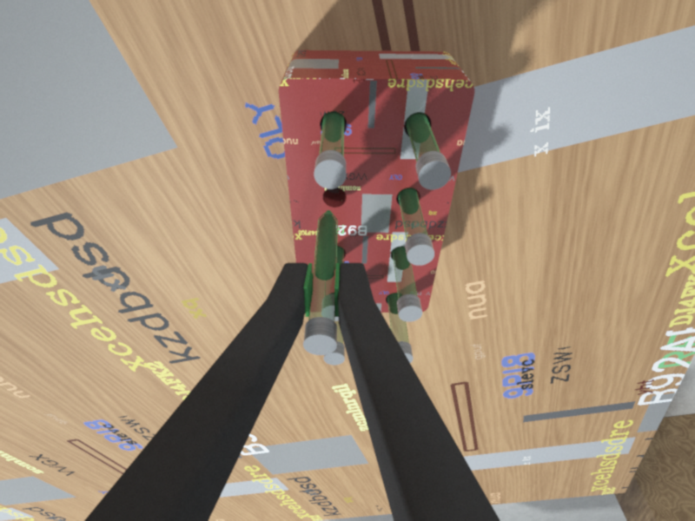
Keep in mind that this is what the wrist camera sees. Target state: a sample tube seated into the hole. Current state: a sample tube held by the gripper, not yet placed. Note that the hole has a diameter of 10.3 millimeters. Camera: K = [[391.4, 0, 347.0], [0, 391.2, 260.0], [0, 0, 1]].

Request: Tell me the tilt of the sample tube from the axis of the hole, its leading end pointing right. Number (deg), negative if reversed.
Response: 0
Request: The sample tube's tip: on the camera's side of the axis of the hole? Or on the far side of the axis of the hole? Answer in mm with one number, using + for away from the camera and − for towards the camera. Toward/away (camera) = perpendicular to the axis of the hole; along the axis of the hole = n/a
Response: 3
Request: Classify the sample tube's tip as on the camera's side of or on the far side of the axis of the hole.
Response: far side
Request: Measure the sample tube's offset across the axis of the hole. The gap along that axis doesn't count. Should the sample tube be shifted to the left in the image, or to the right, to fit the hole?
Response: It should be shifted to the right.
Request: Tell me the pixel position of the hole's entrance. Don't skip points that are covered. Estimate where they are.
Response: (334, 197)
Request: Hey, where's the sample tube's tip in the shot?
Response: (328, 211)
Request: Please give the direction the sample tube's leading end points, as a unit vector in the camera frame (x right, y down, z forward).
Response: [0.00, -0.66, 0.75]
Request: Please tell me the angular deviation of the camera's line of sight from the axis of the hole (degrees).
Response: 32
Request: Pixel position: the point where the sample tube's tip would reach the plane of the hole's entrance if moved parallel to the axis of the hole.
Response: (329, 202)
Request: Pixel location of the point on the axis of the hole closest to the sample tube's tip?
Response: (334, 206)
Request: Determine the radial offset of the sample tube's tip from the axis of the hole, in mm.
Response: 4
